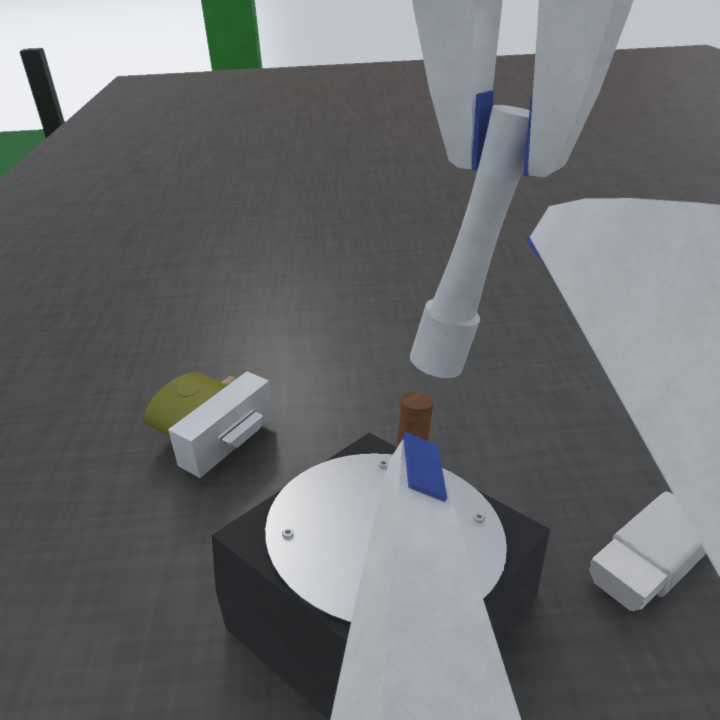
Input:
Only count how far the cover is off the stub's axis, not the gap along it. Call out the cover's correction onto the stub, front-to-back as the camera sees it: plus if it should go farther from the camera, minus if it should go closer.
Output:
+3.3 mm
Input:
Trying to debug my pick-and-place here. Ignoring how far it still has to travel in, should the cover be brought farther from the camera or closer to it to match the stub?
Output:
Farther
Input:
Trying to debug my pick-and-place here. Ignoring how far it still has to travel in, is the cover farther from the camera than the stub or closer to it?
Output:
Closer
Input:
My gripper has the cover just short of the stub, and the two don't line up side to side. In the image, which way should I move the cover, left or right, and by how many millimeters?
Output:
Left, 4.0 mm
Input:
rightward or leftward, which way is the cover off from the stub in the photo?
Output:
rightward
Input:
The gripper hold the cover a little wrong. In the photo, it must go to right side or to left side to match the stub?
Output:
Left side
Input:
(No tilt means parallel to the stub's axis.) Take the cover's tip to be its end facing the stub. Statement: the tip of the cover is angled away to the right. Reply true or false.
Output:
false
